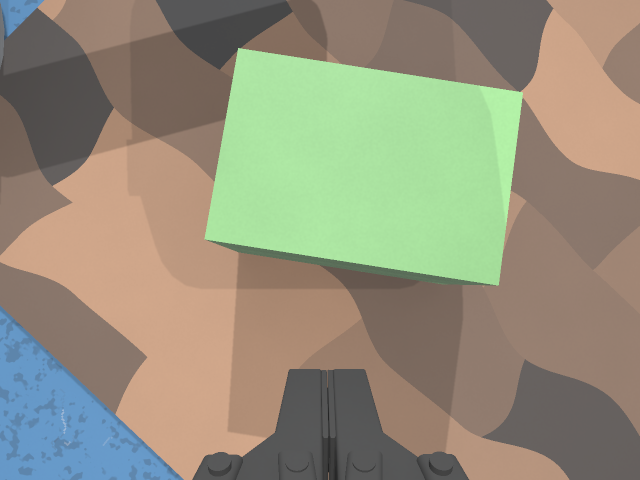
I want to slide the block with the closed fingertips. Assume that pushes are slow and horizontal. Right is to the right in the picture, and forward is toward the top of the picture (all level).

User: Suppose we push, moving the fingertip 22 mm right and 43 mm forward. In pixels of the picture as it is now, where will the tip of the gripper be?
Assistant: (409, 230)

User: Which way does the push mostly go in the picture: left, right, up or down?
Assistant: up

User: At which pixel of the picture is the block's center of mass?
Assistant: (356, 185)

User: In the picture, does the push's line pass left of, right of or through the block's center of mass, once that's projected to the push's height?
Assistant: Right of it

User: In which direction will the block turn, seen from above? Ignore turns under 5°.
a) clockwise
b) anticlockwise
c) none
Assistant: b
